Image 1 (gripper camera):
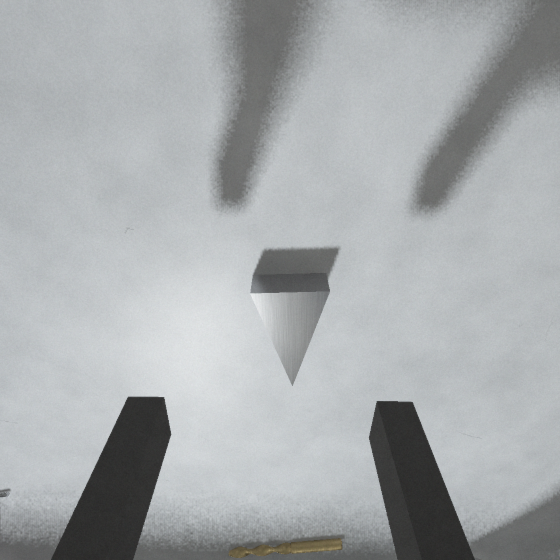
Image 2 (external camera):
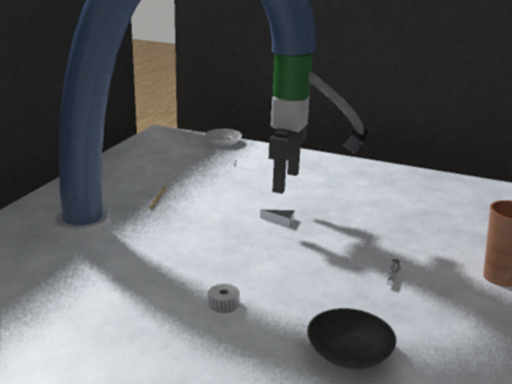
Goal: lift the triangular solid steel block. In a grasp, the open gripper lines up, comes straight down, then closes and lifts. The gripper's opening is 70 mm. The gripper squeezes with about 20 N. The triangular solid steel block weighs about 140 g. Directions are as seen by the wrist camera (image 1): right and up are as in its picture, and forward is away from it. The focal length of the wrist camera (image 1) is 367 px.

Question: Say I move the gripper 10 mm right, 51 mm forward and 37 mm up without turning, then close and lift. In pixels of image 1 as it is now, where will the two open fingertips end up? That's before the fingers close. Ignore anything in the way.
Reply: [221, 297] and [365, 300]

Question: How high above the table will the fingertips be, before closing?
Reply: 7 mm

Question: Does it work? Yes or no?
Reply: Yes

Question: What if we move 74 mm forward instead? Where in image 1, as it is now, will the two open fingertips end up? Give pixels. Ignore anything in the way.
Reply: [210, 364] and [337, 366]

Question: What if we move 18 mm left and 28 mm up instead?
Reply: [117, 333] and [320, 337]

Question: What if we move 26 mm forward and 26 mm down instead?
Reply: [187, 454] and [356, 457]

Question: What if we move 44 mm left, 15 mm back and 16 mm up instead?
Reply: [9, 379] and [239, 383]
